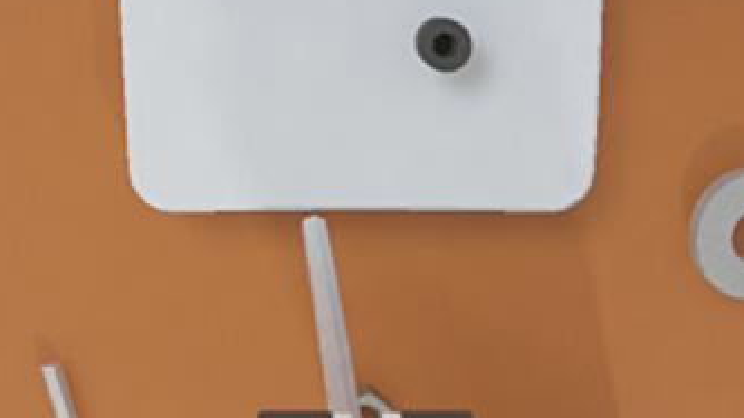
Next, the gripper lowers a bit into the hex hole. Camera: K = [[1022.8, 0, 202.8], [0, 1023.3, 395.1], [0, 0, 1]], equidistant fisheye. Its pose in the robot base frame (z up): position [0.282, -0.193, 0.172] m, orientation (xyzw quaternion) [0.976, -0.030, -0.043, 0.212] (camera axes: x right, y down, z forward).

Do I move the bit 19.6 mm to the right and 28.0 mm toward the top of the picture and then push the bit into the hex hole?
Not yet. Swing the bit's rear end 4° to the left and 16° toward the top of the picture, pivoting on its leading end. Twist it 3° anticlockwise, as seen from its rear end. Then make that move, and push it straight in.
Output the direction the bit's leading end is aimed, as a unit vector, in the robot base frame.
[-0.05, 0.28, -0.96]
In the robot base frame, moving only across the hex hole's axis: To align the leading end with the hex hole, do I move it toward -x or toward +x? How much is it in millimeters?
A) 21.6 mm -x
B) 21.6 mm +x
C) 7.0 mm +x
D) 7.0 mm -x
B
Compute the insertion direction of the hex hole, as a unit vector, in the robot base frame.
[0.00, 0.00, -1.00]
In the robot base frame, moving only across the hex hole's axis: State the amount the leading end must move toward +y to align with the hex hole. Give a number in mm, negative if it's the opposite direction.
26.5
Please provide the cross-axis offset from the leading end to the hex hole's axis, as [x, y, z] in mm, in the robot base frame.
[21.6, 26.5, 0.0]
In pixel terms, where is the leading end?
(313, 225)
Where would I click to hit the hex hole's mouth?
(446, 45)
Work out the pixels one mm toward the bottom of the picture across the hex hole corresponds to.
6.5
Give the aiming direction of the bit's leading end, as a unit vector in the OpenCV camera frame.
[0.00, -0.65, 0.76]
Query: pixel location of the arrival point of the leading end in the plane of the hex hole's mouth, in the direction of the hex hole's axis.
(312, 217)
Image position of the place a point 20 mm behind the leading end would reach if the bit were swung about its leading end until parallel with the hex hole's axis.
(318, 263)
